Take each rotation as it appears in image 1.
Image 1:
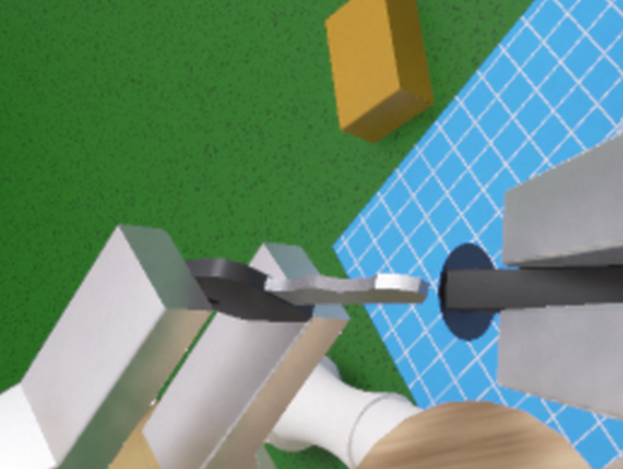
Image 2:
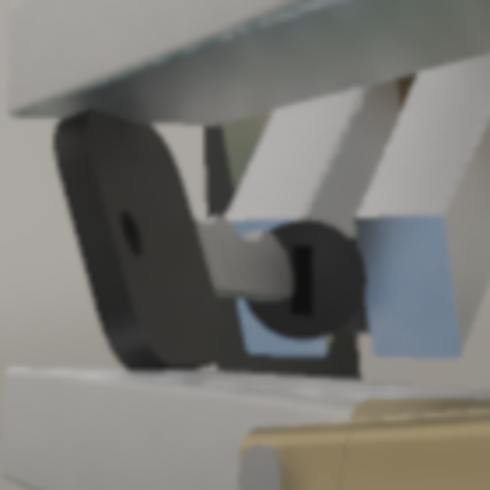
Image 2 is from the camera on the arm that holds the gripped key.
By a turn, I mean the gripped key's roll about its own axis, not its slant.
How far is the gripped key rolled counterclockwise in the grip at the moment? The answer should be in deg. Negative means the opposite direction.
-16.7

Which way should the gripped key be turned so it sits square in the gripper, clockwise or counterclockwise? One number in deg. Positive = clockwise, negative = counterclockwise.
-16.7
